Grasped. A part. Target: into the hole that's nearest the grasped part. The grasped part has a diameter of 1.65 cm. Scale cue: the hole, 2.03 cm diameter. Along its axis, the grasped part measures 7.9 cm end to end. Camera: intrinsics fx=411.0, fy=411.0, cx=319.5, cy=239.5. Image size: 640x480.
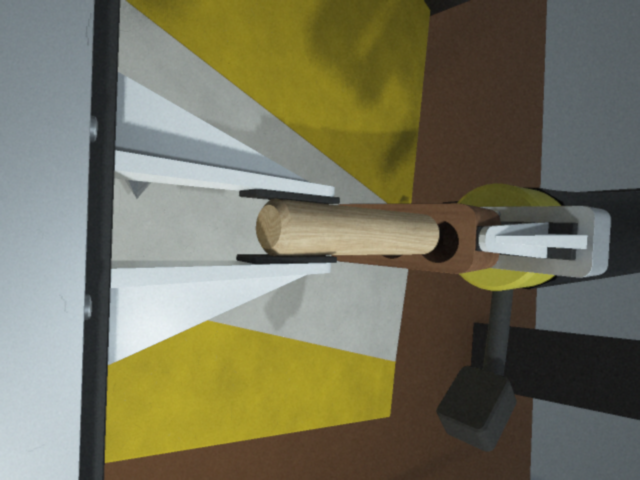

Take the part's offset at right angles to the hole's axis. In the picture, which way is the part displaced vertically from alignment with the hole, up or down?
Up
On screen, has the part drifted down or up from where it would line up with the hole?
Up
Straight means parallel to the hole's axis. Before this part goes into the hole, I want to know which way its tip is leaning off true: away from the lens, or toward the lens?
Toward the lens
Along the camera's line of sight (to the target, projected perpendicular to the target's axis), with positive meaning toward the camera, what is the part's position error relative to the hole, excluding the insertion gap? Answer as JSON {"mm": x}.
{"mm": 4.2}
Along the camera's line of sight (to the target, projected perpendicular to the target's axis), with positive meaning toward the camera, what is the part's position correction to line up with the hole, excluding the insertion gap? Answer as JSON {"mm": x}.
{"mm": -4.2}
